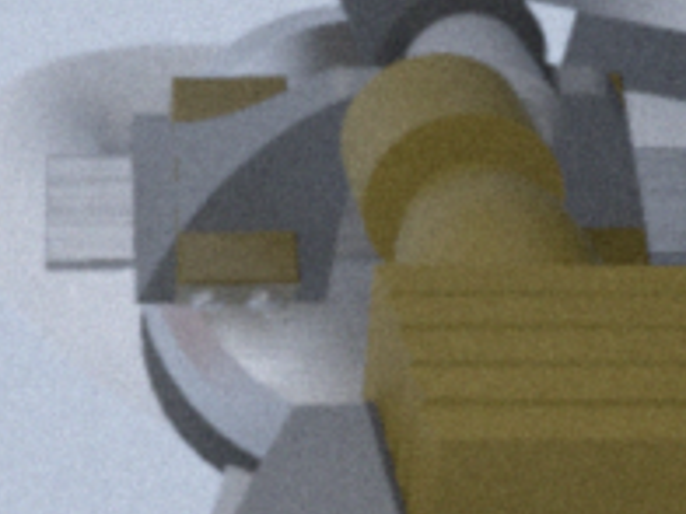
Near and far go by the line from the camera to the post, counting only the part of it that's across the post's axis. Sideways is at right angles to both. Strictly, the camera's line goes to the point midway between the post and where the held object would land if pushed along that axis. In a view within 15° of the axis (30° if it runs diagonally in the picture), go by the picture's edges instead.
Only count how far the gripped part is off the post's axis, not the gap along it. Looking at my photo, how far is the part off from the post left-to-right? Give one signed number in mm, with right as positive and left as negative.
-6.5 mm
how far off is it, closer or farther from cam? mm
closer, 4.4 mm
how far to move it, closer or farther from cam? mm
farther, 4.4 mm
